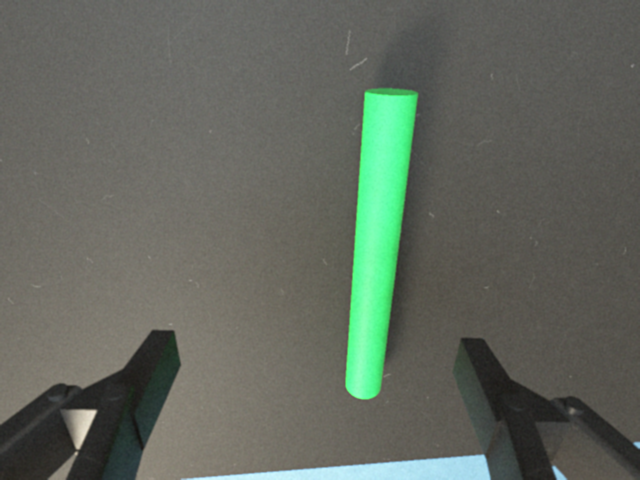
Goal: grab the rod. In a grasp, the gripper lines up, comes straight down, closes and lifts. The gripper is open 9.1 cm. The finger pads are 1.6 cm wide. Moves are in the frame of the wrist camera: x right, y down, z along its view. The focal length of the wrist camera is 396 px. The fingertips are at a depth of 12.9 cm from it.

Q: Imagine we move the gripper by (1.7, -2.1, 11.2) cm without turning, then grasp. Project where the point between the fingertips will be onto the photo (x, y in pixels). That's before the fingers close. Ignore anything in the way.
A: (345, 265)

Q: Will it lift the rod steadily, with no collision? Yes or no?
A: Yes

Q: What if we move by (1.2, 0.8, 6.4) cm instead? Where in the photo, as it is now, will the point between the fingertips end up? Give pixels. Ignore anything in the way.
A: (343, 331)

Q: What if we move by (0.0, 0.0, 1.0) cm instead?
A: (316, 344)

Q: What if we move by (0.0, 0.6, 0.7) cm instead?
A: (317, 362)
